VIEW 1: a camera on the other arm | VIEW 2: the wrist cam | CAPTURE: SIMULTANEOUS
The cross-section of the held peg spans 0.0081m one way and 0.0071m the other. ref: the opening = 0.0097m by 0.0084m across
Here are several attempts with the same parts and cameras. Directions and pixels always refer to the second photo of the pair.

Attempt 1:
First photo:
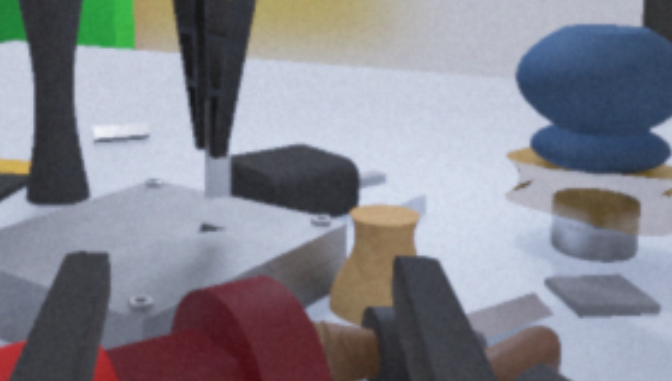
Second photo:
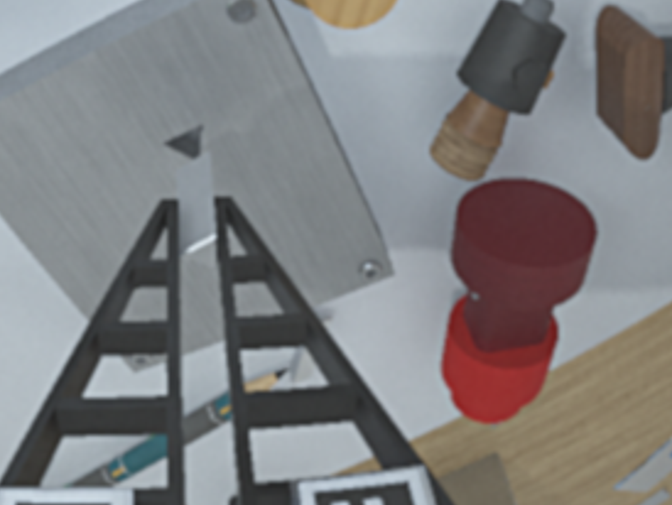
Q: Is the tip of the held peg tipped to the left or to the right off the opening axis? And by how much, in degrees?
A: 1° left

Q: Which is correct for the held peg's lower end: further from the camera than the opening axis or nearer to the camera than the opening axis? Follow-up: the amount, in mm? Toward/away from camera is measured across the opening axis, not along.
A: 0.7 mm nearer

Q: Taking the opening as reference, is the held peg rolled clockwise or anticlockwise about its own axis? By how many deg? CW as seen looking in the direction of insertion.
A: 6° anticlockwise
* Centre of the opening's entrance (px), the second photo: (188, 144)
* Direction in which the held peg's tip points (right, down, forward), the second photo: [-0.08, -0.56, 0.83]

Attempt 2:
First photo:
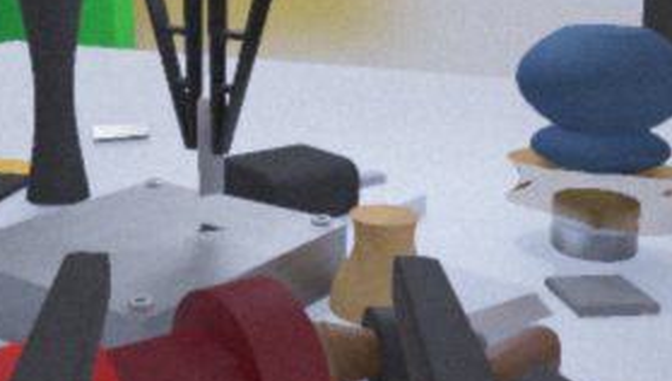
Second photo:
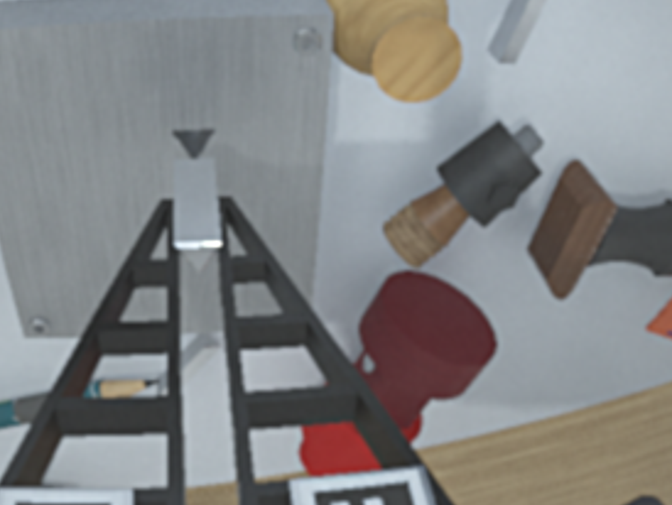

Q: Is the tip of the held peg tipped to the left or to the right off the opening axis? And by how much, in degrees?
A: 0°

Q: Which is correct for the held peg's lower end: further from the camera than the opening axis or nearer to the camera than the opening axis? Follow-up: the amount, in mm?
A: 0.0 mm

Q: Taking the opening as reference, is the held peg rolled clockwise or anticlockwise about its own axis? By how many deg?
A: 0°
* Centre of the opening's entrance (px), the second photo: (193, 141)
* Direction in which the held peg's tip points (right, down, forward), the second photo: [-0.08, -0.56, 0.83]

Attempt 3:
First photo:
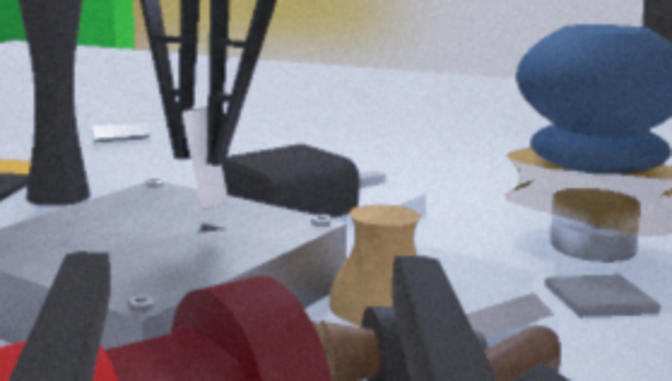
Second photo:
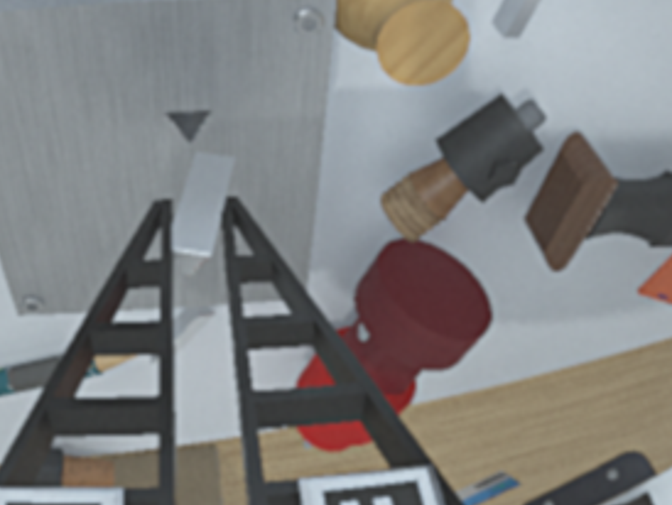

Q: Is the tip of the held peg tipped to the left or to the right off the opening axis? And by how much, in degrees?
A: 14° right

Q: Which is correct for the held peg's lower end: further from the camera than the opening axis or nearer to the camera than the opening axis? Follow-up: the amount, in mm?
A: 4.4 mm further

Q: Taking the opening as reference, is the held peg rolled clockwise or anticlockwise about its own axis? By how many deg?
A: 3° clockwise
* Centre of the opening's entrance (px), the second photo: (188, 123)
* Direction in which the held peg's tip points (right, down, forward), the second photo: [0.14, -0.63, 0.76]
